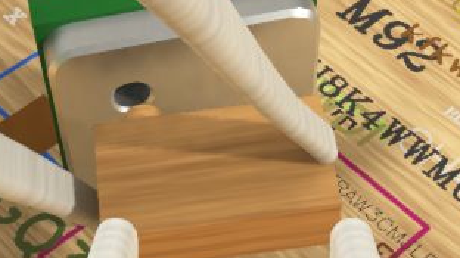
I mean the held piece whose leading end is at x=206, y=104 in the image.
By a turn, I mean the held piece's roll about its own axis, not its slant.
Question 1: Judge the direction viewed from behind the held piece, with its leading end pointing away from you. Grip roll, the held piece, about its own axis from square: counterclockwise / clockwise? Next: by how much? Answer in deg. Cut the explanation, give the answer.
30 deg clockwise
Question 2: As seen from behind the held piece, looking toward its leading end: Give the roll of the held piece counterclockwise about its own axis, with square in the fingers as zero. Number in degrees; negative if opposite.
-30
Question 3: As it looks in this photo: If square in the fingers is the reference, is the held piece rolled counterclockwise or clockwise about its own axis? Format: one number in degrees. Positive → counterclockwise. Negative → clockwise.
-30
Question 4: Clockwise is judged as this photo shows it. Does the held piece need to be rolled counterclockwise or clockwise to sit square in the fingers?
Counterclockwise
